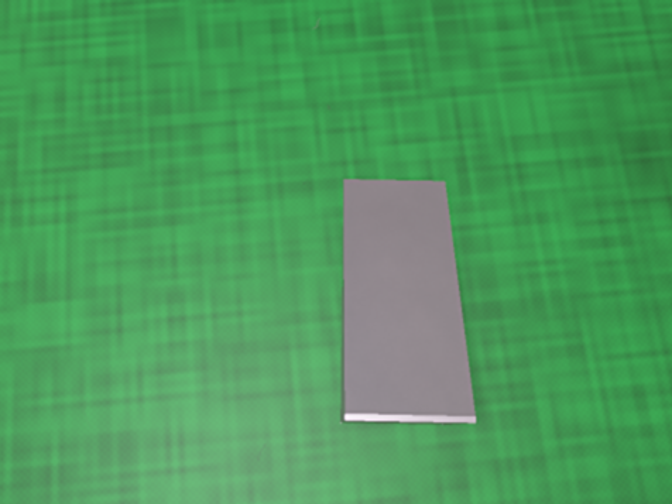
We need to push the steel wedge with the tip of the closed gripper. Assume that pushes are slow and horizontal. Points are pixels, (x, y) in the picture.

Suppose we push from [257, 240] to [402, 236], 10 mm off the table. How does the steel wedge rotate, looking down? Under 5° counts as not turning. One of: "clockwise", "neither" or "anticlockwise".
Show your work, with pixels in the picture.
In the picture, it goes mostly right.
The center of mass is at [398, 327].
The push's line passes above the center of mass.
Pushing right, above the center of mass, turns it clockwise.
Answer: clockwise
